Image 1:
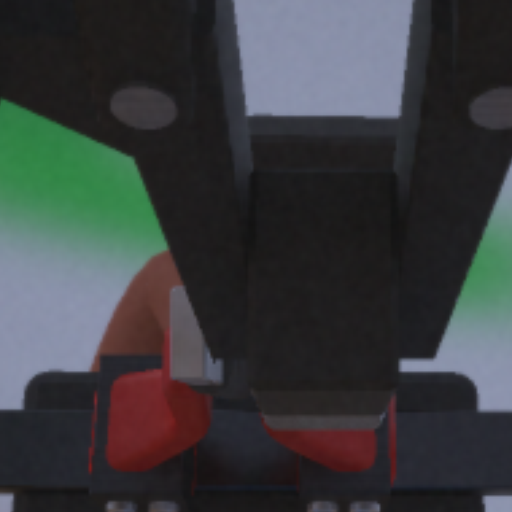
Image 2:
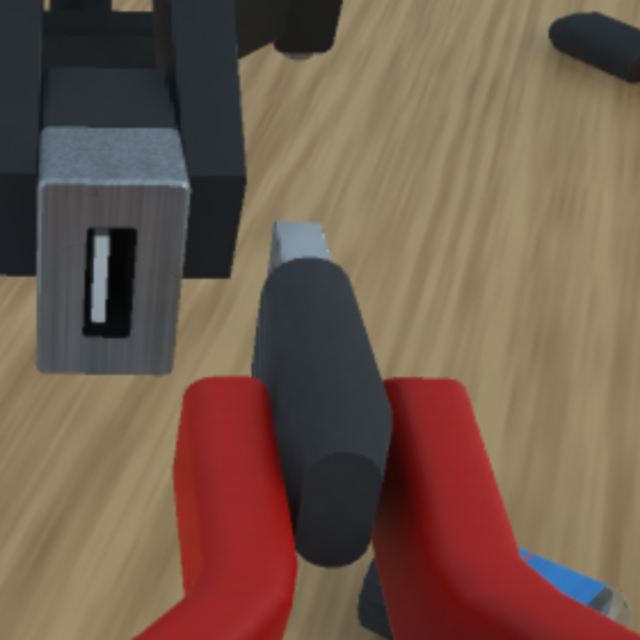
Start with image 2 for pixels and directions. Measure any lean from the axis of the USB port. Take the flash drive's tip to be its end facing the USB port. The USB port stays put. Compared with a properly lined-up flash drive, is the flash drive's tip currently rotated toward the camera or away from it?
The tip is rotated 7° away from the camera.
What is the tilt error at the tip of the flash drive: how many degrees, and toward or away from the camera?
7° away from the camera
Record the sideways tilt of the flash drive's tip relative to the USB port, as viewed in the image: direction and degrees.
Right, 3°
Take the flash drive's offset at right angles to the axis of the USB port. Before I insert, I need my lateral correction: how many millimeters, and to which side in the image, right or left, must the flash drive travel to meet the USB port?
17.4 mm, left
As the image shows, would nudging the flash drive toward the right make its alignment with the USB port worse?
Yes
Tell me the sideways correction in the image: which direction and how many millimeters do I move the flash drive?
Left, 17.4 mm
